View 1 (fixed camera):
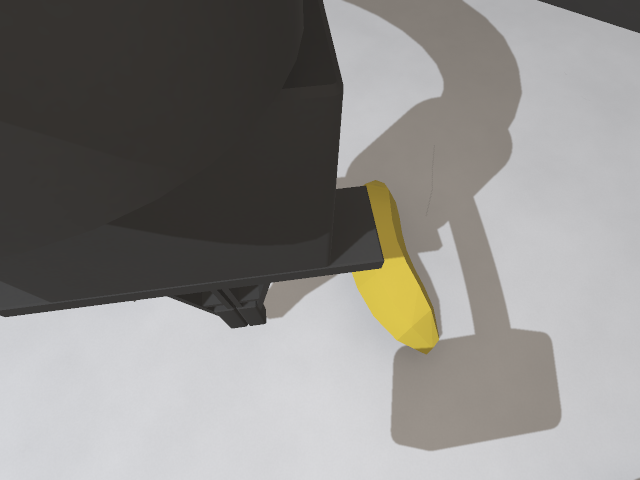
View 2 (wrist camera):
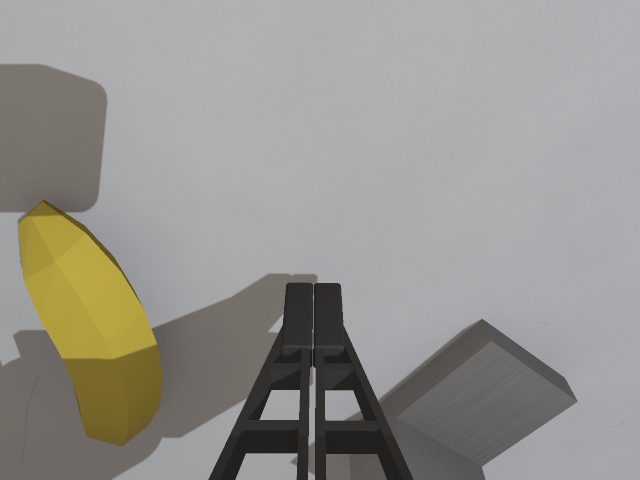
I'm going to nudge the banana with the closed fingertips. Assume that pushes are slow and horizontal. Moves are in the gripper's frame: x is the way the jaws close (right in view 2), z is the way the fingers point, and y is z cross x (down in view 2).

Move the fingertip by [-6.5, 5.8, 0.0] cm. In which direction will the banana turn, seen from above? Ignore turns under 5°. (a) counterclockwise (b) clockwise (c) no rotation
b

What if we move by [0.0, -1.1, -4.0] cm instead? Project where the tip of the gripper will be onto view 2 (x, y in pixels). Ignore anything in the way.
[312, 358]

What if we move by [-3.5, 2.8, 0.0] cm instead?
[206, 360]

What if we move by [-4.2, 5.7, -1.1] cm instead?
[189, 444]

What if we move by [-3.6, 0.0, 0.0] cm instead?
[195, 291]
